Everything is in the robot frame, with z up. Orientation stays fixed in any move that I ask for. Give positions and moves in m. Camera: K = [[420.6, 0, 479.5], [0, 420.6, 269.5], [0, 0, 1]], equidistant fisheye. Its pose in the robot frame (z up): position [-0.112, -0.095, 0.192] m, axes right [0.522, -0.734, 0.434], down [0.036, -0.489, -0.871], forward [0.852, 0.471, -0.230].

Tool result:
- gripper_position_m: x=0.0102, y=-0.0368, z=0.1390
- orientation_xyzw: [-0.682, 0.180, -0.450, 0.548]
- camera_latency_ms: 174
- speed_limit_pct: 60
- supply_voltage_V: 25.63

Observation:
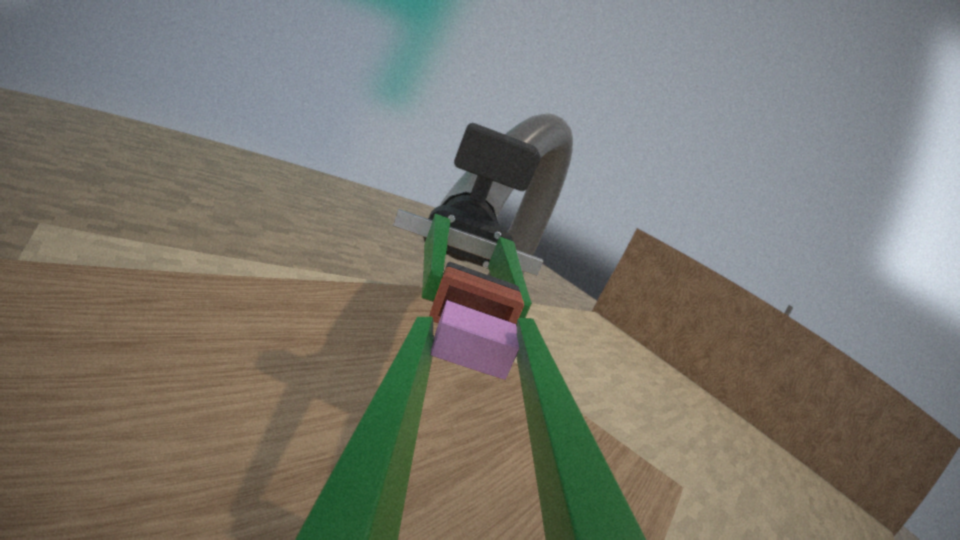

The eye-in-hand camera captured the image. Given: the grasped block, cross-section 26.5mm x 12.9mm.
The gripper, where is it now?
x=0.0102, y=-0.0368, z=0.1390
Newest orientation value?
[-0.682, 0.180, -0.450, 0.548]
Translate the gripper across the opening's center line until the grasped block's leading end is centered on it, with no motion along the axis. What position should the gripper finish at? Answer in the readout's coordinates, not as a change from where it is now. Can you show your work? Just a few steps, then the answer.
Now at x=0.0102, y=-0.0368, z=0.1390
Move by x=0.0000, y=0.0000, z=0.0001
x: 0.0102 + 0.0000 = 0.0102
y: -0.0368 + 0.0000 = -0.0368
z: 0.1390 + 0.0001 = 0.1391
Answer: x=0.0102, y=-0.0368, z=0.1391
